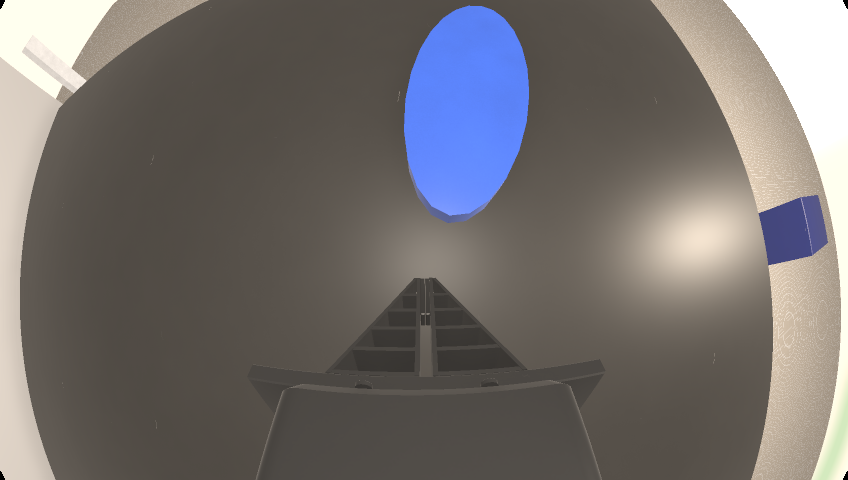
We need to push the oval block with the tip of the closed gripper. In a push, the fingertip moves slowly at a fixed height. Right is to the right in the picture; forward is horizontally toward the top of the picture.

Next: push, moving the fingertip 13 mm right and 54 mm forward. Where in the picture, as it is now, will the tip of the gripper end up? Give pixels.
[450, 173]

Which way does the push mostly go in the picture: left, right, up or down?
up

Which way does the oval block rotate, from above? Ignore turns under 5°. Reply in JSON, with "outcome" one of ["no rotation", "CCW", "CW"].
{"outcome": "no rotation"}
